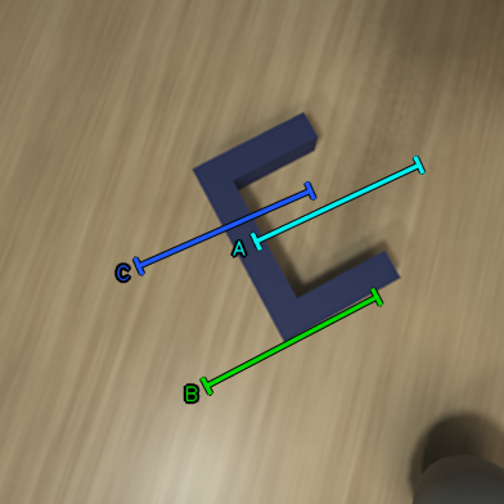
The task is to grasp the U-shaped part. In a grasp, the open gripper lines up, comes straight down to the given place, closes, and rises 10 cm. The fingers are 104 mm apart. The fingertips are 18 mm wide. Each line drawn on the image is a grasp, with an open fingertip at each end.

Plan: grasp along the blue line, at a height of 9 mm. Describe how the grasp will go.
It's held firmly, and lifts cleanly.
